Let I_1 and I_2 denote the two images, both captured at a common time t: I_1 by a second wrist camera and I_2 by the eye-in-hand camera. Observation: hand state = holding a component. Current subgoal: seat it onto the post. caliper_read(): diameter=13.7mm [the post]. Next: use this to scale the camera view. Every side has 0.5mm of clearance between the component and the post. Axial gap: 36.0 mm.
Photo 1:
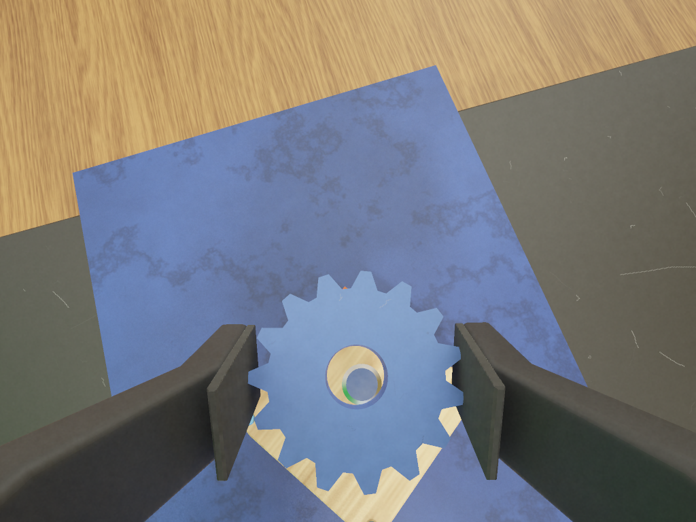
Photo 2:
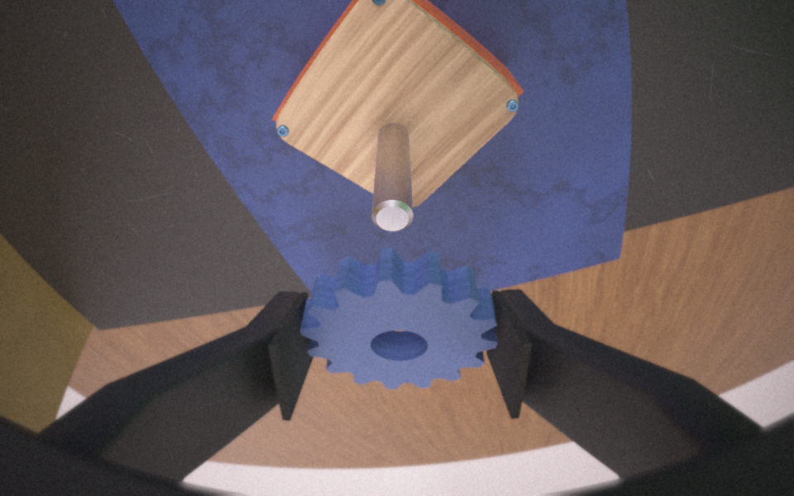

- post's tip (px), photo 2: (392, 219)
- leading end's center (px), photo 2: (399, 315)
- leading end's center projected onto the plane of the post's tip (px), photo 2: (399, 225)
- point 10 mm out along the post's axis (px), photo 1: (362, 384)
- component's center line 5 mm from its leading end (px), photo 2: (399, 331)
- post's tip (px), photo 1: (361, 384)
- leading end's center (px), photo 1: (355, 374)
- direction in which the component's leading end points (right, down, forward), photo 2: [0.03, -0.67, 0.74]
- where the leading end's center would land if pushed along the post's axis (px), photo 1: (355, 375)
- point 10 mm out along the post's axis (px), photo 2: (392, 240)

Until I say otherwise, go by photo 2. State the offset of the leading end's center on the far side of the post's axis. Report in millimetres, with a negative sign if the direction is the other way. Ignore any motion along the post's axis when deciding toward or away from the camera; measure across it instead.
2.9

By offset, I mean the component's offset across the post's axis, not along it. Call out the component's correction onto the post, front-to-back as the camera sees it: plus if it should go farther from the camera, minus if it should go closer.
-2.9 mm

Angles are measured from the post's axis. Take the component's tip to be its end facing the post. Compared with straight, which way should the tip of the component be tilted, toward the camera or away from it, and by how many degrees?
Toward the camera, 2°

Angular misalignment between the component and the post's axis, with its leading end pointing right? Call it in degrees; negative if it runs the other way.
1

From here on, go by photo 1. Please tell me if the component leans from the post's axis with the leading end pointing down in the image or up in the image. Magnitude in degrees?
2 degrees up

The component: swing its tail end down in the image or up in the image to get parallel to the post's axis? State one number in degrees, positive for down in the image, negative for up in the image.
-2
